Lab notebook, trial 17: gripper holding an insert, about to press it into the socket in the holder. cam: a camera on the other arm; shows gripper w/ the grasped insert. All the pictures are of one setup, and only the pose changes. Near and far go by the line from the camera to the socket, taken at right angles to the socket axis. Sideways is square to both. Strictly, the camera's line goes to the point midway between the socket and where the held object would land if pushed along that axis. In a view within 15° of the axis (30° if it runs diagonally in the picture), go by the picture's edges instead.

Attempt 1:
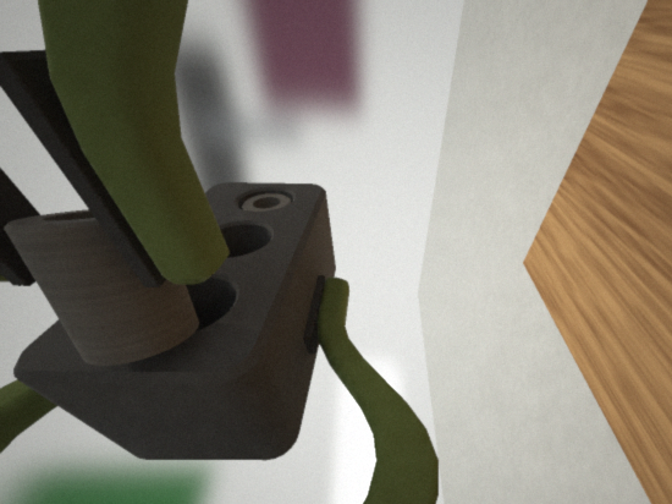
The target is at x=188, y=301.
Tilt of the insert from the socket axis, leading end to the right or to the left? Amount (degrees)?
left, 10°
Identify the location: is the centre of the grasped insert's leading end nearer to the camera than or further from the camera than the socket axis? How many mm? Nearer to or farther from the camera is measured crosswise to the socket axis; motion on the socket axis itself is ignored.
nearer, 7.7 mm
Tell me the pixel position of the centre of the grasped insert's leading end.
x=145, y=336
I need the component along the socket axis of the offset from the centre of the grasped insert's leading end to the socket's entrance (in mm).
2.5 mm

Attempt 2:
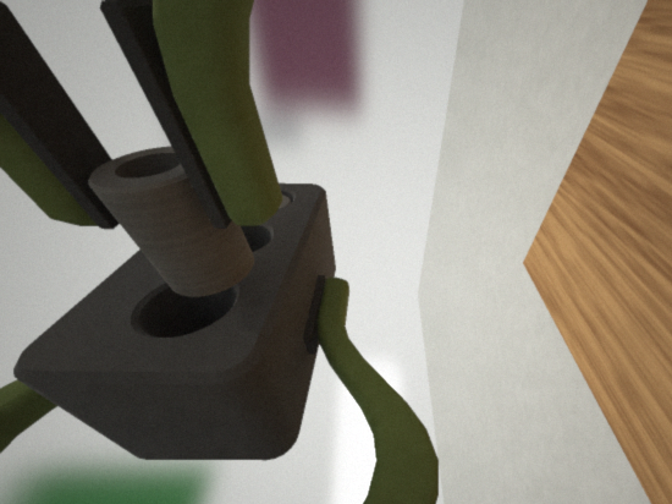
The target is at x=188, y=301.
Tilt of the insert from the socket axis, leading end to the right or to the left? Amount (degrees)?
right, 4°
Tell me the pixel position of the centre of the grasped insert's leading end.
x=213, y=268
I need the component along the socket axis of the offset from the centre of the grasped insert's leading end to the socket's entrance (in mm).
6.3 mm

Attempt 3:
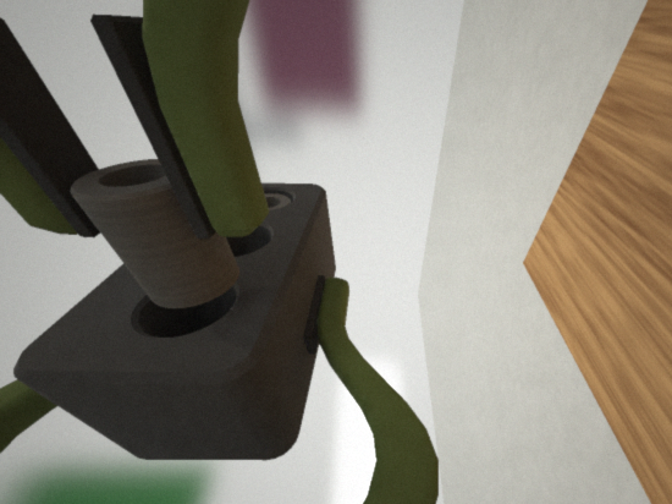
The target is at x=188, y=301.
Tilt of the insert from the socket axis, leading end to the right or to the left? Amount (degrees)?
right, 1°
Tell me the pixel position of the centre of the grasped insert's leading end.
x=196, y=280
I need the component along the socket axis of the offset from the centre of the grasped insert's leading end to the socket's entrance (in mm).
5.0 mm

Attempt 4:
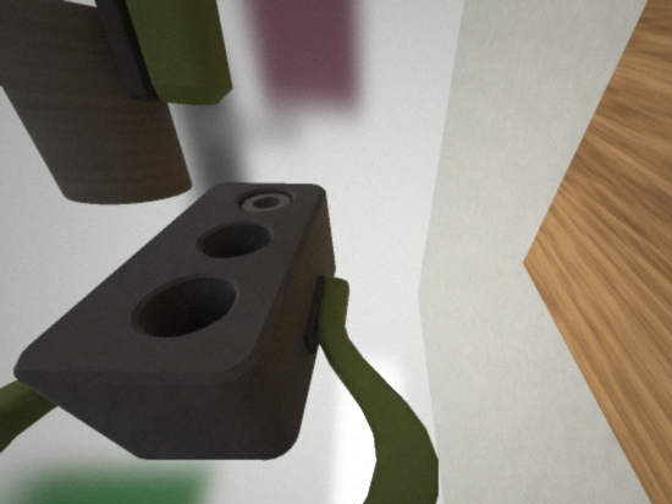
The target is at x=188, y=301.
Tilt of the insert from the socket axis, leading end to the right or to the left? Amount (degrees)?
left, 7°
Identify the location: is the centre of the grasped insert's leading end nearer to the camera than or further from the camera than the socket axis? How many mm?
further, 0.4 mm
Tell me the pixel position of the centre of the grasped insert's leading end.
x=133, y=187
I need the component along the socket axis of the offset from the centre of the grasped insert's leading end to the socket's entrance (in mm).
23.5 mm

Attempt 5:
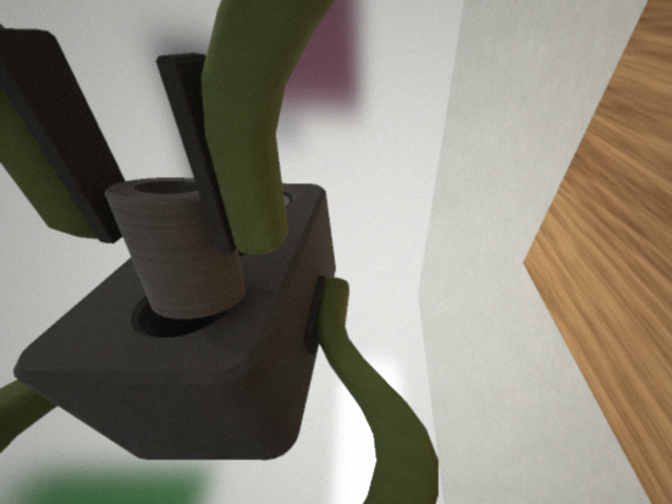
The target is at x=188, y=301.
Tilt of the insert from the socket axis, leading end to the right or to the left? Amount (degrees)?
left, 10°
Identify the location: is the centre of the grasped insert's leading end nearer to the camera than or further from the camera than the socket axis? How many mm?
nearer, 3.8 mm
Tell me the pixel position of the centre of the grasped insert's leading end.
x=201, y=294
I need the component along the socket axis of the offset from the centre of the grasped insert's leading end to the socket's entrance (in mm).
2.9 mm

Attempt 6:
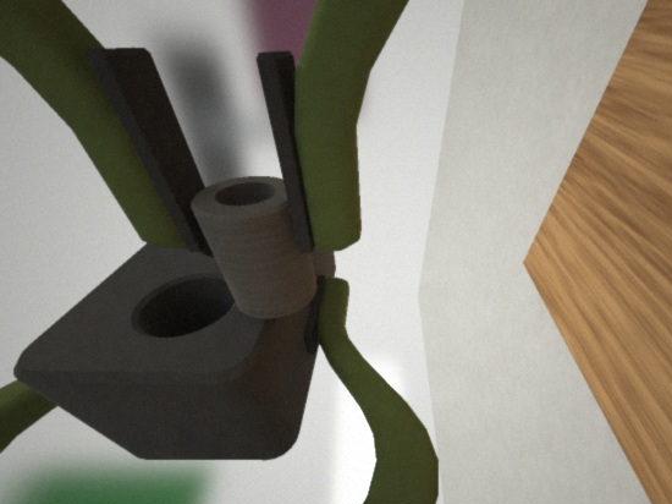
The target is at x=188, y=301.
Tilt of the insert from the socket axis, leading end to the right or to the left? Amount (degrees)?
0°
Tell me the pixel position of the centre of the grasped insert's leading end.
x=277, y=290
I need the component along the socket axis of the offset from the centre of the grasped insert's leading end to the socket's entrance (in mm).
2.2 mm

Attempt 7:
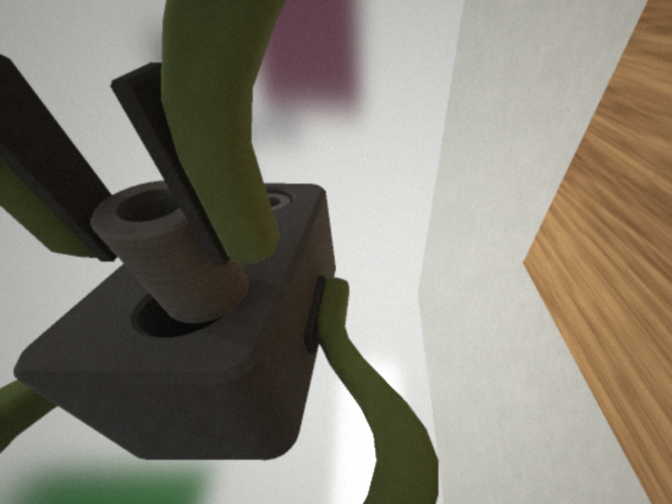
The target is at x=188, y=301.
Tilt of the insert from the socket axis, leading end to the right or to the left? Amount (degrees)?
right, 4°
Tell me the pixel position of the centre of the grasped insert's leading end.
x=208, y=291
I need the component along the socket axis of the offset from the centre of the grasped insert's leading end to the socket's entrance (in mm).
1.3 mm

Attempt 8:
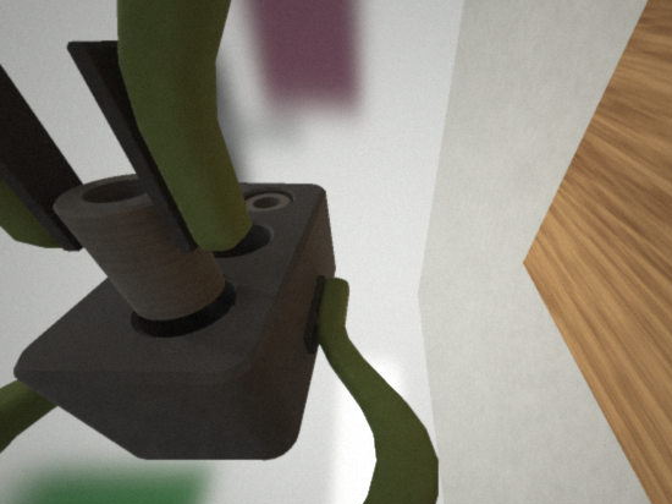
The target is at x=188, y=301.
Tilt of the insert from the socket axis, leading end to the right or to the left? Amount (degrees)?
0°
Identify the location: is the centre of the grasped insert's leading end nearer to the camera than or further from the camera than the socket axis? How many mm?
0.0 mm
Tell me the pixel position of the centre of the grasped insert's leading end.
x=181, y=291
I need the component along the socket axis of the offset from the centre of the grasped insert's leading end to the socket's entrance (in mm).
2.8 mm
